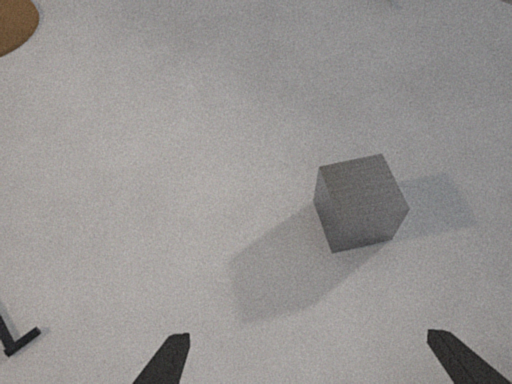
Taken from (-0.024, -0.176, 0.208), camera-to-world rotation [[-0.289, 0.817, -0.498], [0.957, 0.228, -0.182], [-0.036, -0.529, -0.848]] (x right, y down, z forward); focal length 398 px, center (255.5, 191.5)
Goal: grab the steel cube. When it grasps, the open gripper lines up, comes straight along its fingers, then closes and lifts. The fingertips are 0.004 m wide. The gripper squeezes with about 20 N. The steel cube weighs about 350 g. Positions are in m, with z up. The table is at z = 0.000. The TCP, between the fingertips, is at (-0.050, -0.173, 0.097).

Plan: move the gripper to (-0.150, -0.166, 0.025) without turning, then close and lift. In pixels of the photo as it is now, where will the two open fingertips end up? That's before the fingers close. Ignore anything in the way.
(294, 186) and (410, 183)

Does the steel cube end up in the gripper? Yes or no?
Yes

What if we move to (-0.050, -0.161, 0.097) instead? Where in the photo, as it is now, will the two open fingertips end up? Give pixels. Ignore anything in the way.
(232, 352) and (474, 349)

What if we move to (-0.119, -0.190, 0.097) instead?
(218, 133) and (391, 128)
